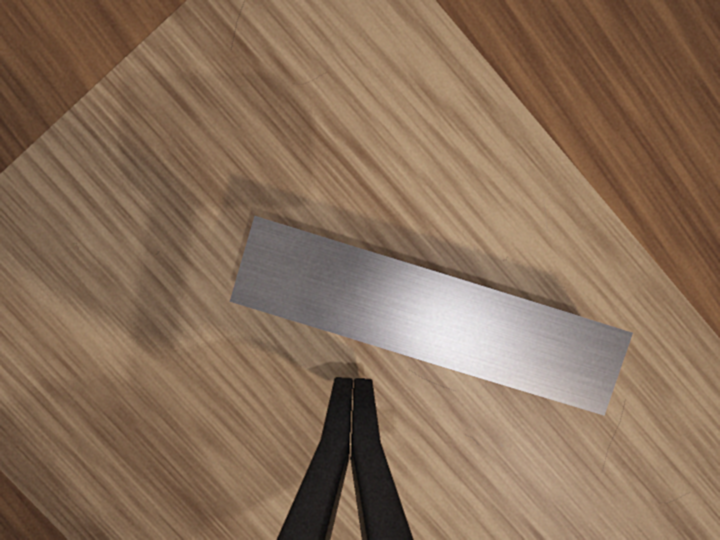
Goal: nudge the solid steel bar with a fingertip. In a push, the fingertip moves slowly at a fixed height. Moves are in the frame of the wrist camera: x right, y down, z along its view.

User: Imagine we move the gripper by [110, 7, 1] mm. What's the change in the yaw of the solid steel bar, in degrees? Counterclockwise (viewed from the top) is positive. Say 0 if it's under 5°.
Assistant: 0
